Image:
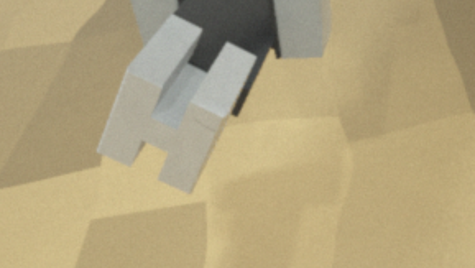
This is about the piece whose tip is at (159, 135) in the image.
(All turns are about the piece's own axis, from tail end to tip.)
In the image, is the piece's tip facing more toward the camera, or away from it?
toward

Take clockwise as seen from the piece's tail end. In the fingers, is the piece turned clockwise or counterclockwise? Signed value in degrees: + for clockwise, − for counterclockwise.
-31
